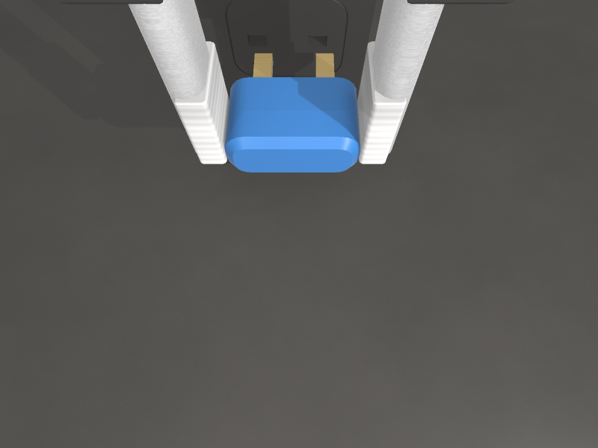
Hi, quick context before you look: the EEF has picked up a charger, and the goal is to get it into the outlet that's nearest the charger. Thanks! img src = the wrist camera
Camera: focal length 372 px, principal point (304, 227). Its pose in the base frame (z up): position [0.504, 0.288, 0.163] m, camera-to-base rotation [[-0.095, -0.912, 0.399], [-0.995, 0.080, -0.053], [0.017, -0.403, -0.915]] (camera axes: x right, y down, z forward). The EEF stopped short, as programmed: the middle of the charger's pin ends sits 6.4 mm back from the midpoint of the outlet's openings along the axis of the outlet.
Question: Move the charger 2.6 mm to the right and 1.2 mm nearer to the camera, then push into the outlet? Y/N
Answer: No. That move goes the wrong way. Move the charger 2.6 mm to the left and 1.2 mm nearer to the camera. Then slide it straight in.
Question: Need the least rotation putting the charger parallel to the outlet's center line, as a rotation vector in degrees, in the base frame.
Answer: [0, 0, 0]
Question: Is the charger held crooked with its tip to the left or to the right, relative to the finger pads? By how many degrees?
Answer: 0 degrees
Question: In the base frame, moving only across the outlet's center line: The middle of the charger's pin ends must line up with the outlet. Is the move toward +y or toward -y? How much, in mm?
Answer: 2.5 mm +y
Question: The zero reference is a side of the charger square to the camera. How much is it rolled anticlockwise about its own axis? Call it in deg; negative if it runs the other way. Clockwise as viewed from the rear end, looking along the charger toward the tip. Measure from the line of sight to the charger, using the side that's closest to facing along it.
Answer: 2
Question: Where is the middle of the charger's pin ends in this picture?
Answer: (294, 56)
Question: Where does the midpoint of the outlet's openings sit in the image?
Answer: (287, 41)
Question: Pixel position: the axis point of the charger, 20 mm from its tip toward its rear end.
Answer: (293, 99)
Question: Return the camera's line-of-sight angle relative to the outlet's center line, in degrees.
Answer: 40
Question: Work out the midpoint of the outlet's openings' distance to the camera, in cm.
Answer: 15.3 cm
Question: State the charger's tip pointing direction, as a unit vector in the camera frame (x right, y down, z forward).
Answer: [0.00, -0.92, 0.40]
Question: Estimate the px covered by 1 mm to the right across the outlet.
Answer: 2.7
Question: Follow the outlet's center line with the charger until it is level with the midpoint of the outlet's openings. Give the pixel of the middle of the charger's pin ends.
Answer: (294, 44)
